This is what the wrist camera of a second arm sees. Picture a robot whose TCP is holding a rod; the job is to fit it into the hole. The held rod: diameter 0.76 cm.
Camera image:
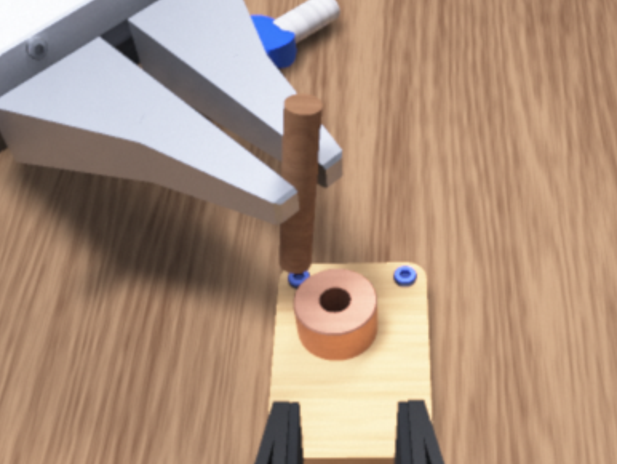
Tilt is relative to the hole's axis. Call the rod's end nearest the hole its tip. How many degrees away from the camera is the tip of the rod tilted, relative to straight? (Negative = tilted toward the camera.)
-8°
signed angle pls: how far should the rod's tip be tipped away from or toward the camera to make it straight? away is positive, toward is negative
+8°
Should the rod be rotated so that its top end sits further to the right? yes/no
no
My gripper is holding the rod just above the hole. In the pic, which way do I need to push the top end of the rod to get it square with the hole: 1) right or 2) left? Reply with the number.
2
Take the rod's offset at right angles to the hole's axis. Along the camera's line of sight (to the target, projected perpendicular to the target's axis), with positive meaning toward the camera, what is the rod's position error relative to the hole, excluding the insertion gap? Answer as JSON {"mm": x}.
{"mm": -4.1}
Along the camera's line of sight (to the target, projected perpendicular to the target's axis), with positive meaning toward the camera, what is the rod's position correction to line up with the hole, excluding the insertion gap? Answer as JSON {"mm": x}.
{"mm": 4.1}
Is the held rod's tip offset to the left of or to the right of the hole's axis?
Left
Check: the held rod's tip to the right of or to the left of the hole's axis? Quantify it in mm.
8.2 mm left
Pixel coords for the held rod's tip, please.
[295, 262]
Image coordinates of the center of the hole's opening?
[335, 300]
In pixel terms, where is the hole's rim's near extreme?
[336, 313]
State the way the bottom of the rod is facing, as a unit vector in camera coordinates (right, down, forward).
[-0.08, 0.63, 0.78]
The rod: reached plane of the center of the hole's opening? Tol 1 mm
No
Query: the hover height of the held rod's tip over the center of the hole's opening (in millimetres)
10.3
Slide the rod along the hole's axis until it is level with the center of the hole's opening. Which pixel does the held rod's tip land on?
[299, 291]
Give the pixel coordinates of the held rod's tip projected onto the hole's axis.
[332, 271]
